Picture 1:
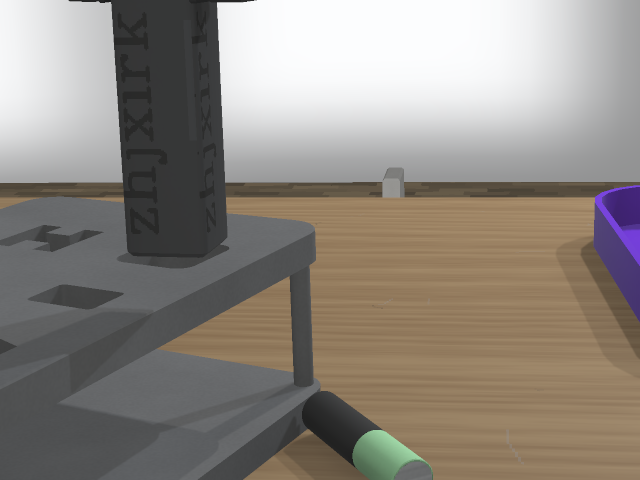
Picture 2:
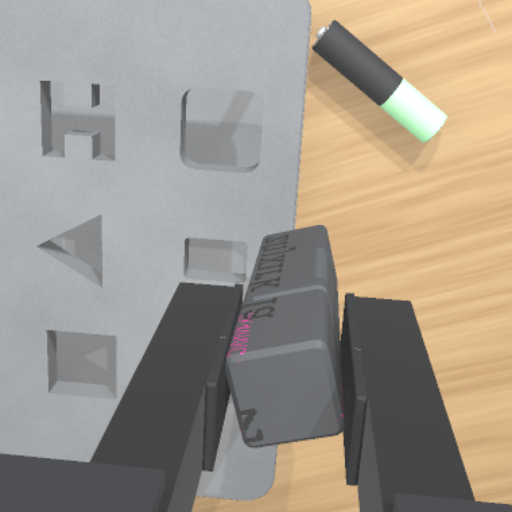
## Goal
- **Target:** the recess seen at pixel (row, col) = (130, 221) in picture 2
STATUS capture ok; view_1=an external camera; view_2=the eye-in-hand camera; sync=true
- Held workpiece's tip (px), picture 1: [178, 248]
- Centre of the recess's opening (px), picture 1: [173, 253]
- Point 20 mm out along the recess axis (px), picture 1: [167, 166]
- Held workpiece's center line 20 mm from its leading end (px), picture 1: [173, 146]
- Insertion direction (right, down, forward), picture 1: [0.03, 0.96, 0.26]
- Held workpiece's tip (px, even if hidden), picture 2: [300, 260]
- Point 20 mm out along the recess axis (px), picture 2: [210, 144]
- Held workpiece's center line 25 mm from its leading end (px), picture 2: [296, 291]
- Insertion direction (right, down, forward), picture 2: [0.10, -0.32, 0.94]
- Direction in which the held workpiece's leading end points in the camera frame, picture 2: [0.11, -0.28, 0.95]
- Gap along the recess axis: 11 mm
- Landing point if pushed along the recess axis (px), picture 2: [300, 247]
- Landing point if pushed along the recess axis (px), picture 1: [182, 301]
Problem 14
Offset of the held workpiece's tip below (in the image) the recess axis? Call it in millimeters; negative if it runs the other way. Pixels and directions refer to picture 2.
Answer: 30
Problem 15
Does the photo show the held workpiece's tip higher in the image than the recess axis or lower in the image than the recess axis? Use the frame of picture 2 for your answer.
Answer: Lower
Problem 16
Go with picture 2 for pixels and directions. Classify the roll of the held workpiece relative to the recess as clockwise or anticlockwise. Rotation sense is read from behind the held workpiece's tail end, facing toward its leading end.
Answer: Anticlockwise
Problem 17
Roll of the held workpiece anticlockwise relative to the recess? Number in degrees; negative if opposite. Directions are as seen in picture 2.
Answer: 16.4
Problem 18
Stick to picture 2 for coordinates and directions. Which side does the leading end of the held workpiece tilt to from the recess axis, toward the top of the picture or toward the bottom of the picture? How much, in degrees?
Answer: Down, 2.1°
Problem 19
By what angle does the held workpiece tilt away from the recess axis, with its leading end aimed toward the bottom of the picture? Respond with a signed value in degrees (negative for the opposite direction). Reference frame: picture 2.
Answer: 2.1
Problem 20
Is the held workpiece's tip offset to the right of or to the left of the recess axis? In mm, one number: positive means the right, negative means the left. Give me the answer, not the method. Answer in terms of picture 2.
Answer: 21
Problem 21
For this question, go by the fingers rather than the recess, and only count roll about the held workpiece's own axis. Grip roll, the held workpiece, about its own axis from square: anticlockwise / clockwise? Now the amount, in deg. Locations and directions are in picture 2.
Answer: Anticlockwise, 16.3°
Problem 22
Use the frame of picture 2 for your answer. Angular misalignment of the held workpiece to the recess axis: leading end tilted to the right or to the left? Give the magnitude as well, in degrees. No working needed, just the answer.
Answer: Right, 0.7°
